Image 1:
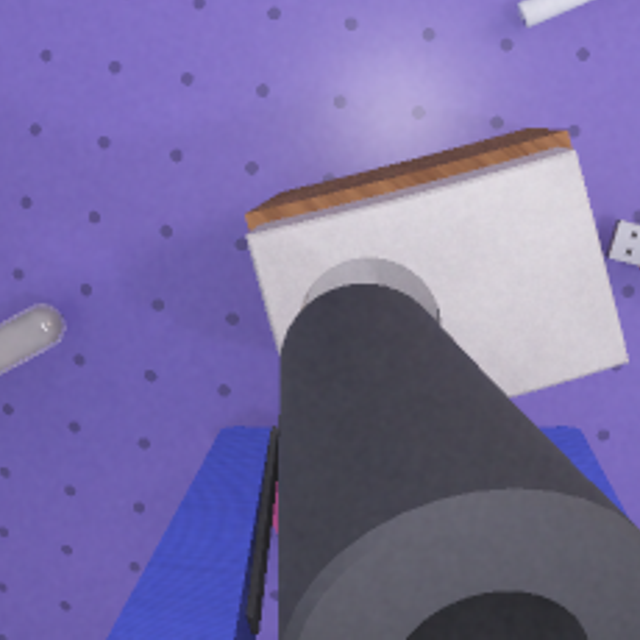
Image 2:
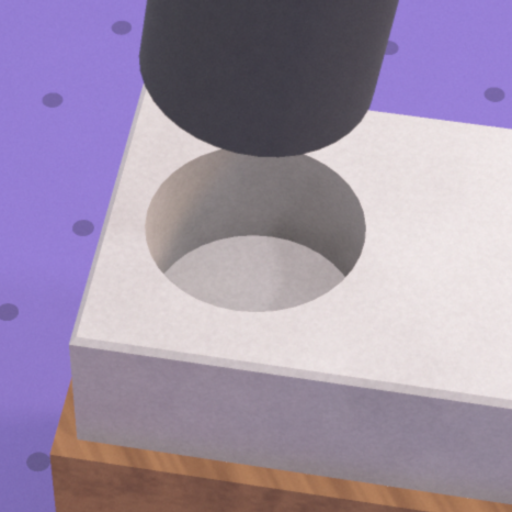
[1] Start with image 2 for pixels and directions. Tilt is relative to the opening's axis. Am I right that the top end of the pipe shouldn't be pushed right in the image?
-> Yes
